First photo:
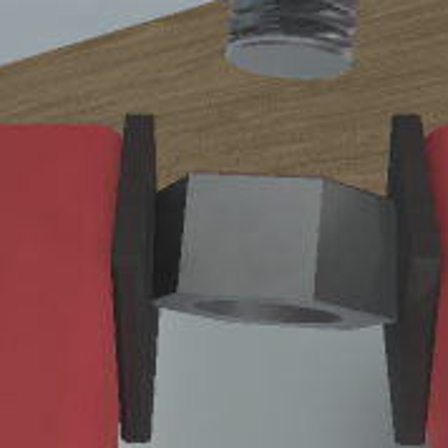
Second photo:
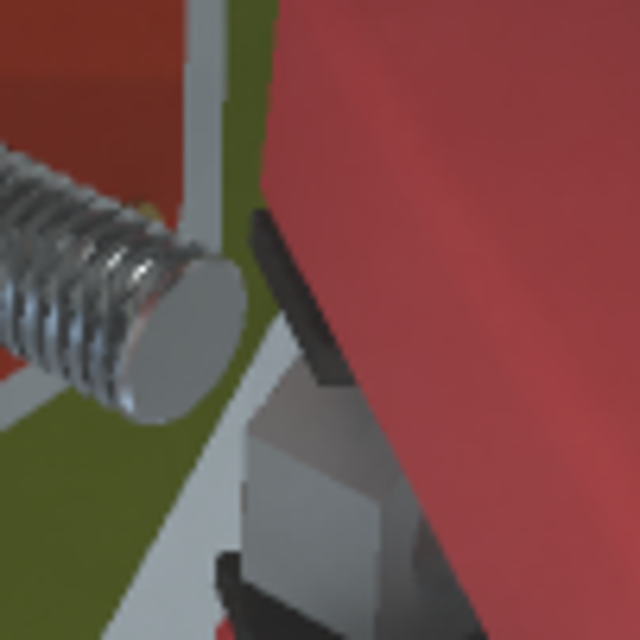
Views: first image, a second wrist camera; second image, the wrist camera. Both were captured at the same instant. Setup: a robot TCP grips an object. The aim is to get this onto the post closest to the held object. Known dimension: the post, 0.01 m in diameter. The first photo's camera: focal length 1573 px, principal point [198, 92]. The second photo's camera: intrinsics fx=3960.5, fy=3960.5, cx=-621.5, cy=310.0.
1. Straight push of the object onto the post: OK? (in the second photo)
Yes. It's lined up and straight, so slide it straight on.

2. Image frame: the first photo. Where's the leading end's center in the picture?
[277, 195]

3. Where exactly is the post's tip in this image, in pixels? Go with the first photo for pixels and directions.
[289, 62]

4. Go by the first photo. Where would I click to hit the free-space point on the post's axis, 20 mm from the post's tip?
[267, 331]

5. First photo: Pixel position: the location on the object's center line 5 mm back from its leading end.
[271, 263]

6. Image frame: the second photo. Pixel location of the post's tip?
[188, 343]

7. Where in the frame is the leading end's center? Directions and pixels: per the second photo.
[344, 427]

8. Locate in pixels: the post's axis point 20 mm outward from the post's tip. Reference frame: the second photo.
[507, 511]

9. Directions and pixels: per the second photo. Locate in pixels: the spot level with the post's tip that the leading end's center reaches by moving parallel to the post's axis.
[187, 345]

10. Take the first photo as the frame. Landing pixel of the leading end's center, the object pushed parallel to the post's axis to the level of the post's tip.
[288, 62]

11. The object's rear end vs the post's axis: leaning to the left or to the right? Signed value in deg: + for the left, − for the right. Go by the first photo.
0
